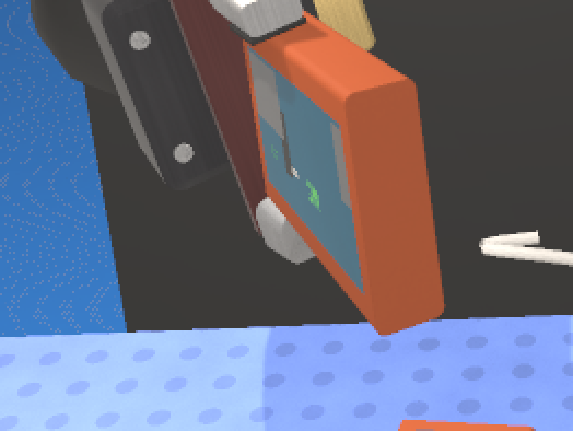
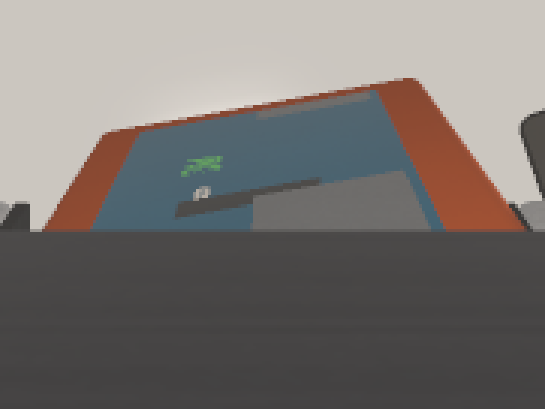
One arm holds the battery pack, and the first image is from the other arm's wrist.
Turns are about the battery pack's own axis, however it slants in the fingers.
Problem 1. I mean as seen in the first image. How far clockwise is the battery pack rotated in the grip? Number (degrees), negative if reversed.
+10
